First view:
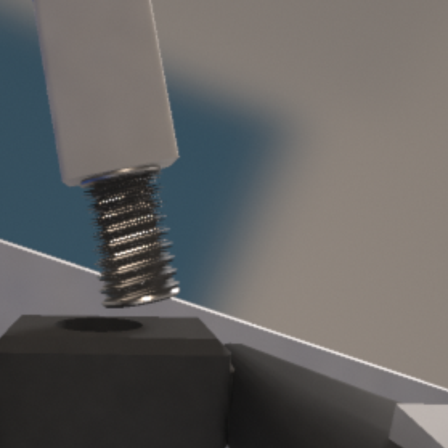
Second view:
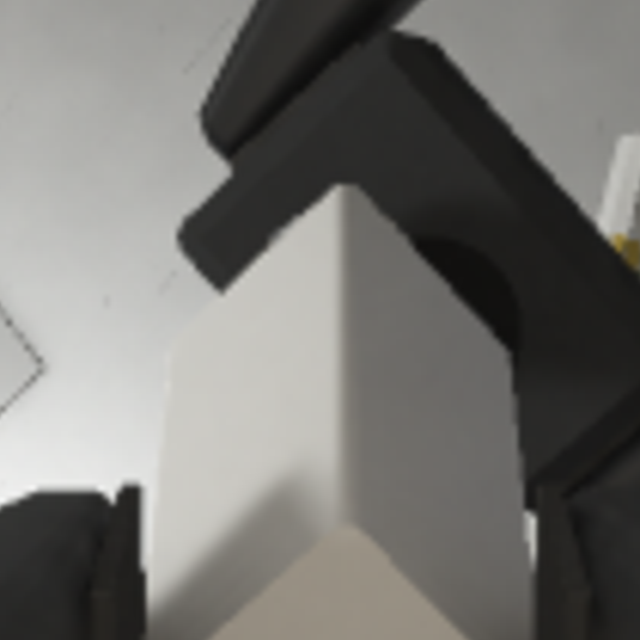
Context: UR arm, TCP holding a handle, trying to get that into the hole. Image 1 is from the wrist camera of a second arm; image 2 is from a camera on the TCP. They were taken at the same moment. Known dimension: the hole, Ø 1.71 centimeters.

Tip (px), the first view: (141, 299)
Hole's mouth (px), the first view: (98, 324)
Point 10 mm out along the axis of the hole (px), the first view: (99, 271)
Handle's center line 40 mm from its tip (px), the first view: (103, 78)
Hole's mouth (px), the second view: (429, 330)
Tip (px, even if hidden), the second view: (339, 289)
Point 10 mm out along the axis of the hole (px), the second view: (417, 341)
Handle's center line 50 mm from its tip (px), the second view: (339, 449)
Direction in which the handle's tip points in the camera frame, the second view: [0.04, -0.36, 0.93]
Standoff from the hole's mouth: 4.4 mm
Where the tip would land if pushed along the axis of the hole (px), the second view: (345, 285)
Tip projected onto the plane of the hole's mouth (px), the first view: (140, 322)
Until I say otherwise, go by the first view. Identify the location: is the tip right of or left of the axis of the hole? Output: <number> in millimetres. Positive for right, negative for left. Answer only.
8.2
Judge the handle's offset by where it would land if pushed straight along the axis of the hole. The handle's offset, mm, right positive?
8.2 mm
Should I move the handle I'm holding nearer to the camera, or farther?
I should move it nearer.
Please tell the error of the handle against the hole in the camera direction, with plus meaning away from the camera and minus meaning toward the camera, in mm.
+3.2 mm
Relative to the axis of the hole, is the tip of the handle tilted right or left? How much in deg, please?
Right, 11 degrees
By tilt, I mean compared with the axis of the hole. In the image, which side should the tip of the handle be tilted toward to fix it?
Left
